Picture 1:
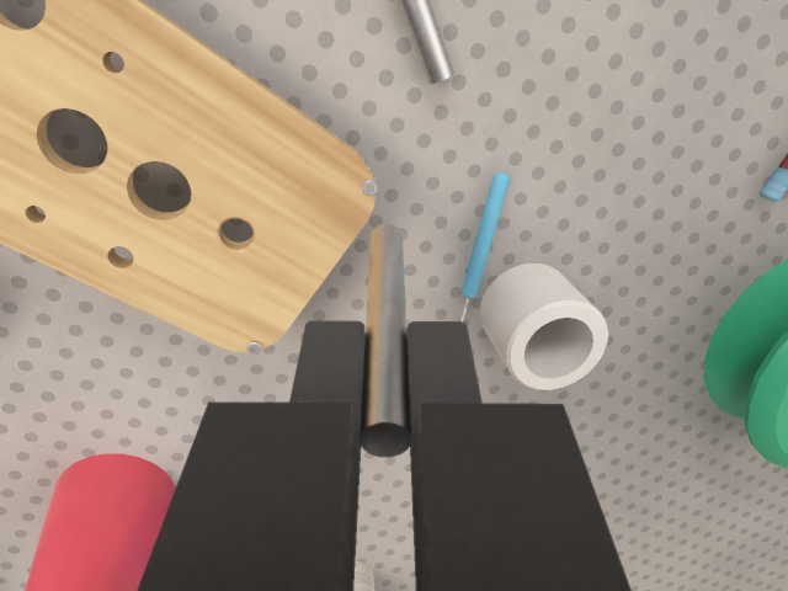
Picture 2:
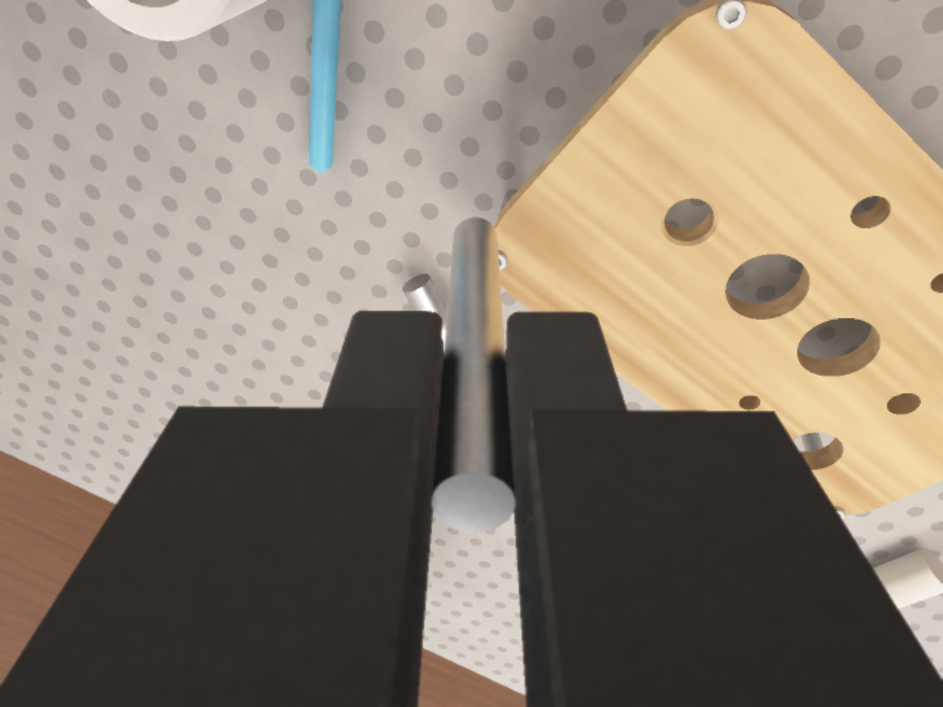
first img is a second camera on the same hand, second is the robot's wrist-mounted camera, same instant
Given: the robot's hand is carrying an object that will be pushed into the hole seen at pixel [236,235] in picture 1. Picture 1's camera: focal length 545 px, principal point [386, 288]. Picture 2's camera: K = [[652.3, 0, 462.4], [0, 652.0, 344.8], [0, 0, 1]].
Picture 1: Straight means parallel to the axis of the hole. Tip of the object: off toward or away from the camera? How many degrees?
Toward, 6°

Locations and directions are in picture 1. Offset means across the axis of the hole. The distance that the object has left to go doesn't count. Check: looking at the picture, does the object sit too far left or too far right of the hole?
Too far right

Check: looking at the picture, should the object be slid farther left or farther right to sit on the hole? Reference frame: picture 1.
Farther left

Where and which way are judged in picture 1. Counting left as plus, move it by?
41 mm

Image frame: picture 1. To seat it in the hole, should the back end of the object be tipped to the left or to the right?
right
